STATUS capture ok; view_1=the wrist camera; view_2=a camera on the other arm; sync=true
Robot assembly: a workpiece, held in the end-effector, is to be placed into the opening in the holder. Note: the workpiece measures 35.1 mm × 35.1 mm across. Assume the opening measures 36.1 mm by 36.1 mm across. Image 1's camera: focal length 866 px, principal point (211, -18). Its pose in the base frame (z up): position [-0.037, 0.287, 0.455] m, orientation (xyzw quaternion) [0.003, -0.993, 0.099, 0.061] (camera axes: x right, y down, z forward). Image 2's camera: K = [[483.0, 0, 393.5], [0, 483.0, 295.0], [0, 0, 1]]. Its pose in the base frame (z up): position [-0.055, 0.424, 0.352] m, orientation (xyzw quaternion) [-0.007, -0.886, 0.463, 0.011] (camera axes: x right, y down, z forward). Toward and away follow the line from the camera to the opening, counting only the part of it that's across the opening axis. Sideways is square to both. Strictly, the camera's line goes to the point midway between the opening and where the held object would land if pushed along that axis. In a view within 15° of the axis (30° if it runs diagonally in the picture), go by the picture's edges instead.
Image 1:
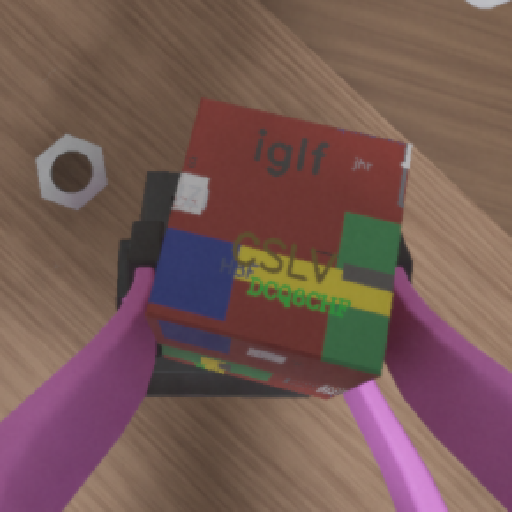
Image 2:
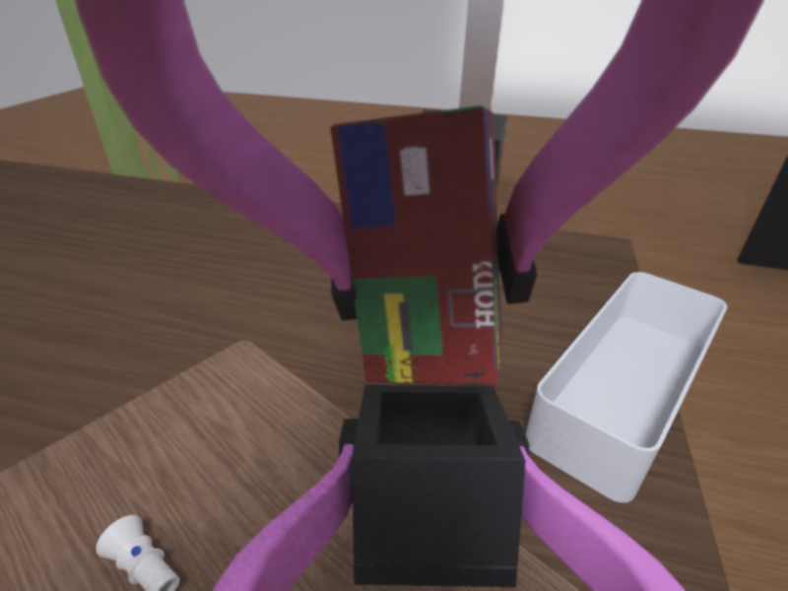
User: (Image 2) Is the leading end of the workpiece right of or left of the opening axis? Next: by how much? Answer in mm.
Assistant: 1.6 mm right
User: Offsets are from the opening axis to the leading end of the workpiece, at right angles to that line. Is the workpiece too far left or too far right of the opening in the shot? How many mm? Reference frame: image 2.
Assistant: Right, 1.6 mm
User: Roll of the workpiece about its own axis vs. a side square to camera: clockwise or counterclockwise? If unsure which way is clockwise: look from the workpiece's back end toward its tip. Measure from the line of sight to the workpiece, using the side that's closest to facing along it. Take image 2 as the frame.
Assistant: Clockwise
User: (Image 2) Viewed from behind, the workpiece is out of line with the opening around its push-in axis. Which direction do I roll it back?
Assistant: Counterclockwise
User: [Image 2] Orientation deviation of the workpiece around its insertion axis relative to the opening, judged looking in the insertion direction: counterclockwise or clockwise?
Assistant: clockwise
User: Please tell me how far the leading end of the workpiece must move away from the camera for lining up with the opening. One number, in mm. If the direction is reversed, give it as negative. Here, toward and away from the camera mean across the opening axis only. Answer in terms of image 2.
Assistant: 12.5
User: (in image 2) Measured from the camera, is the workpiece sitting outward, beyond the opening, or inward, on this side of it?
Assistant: Inward
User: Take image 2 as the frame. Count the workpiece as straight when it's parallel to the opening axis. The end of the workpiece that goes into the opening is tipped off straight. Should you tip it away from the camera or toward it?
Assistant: toward
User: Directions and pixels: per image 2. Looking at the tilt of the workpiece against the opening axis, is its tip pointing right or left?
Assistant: Right
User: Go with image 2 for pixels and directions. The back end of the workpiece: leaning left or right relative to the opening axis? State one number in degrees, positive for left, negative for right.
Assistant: 6.0
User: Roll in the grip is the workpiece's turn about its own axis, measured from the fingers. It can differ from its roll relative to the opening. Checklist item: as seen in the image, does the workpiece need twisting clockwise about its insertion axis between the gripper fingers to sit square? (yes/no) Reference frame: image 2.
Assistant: No
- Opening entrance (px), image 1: (241, 267)
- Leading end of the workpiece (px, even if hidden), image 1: (261, 294)
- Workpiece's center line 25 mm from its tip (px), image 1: (268, 274)
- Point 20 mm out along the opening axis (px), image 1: (253, 245)
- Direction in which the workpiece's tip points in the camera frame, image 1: [0.00, 0.48, 0.88]
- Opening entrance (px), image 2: (433, 415)
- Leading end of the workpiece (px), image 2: (439, 355)
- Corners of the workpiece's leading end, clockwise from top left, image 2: (398, 333), (500, 333), (495, 385), (368, 382)
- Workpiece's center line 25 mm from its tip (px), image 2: (432, 274)
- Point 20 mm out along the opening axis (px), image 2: (434, 359)
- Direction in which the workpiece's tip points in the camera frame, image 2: [0.11, 0.95, 0.30]
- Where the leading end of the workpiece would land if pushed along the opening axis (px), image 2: (437, 435)
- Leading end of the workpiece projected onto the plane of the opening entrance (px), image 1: (244, 319)
